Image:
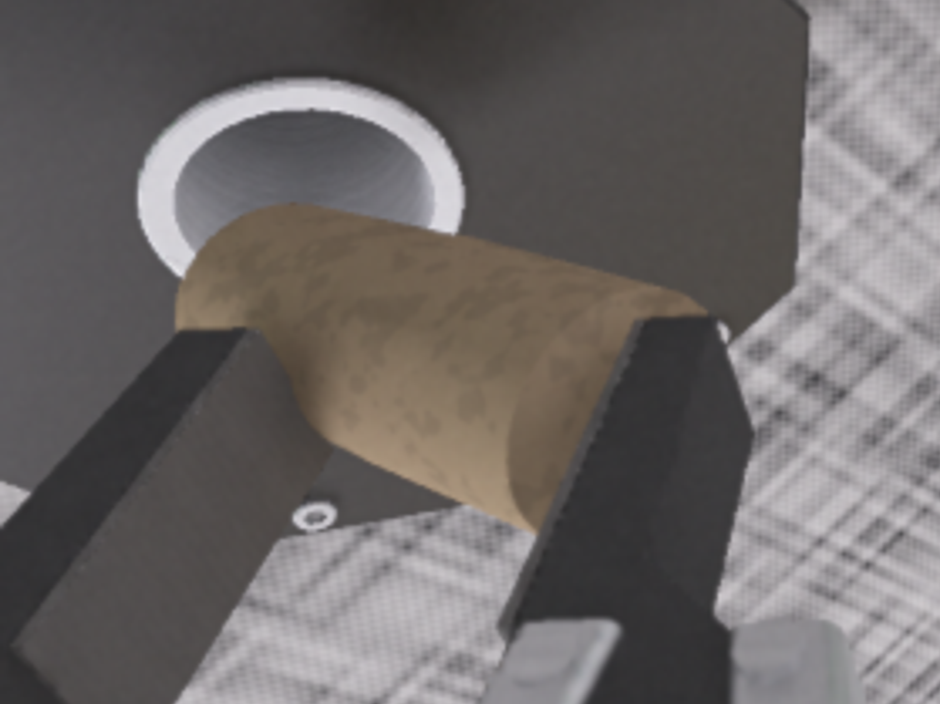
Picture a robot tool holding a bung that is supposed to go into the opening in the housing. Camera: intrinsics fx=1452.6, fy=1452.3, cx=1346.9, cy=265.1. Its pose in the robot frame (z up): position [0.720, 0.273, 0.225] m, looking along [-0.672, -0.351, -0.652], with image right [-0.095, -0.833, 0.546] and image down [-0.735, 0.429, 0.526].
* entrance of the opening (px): (310, 204)
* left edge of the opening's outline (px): (174, 214)
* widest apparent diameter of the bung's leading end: 212 px
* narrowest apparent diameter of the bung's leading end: 175 px
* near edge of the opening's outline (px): (297, 108)
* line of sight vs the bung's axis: 37°
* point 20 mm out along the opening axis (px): (325, 301)
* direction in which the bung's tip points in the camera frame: [-0.92, -0.23, 0.32]
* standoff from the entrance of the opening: 20.2 mm
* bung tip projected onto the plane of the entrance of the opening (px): (269, 198)
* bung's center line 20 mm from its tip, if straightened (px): (296, 415)

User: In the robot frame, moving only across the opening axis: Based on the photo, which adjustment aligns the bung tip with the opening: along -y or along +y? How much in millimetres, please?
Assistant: 2.8 mm -y

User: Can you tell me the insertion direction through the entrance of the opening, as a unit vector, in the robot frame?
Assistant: [0.00, 0.00, -1.00]

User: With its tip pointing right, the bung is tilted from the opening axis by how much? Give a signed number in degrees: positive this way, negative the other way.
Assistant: -32

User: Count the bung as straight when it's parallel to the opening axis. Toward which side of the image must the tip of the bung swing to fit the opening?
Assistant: Right

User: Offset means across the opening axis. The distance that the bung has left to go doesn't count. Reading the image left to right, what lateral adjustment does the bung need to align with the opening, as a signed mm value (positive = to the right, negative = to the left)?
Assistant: +3.5 mm

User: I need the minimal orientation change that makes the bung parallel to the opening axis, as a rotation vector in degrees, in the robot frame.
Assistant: [-34, 2, 0]

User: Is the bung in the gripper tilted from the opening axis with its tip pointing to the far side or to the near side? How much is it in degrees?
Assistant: 12° to the far side

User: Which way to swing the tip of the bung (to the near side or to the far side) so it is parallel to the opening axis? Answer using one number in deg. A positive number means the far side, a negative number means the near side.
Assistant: -12
